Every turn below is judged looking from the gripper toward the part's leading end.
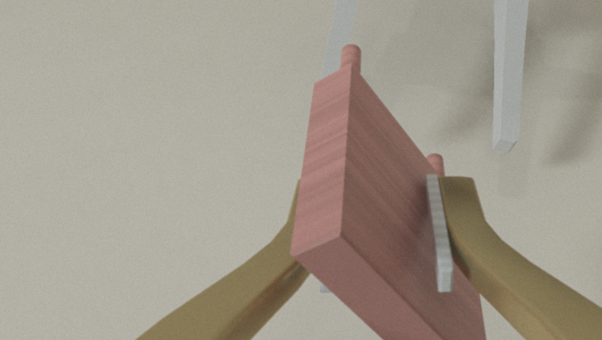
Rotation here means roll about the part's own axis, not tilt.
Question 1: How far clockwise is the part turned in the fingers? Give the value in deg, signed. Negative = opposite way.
-32
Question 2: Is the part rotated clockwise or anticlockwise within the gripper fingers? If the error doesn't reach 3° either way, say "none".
anticlockwise
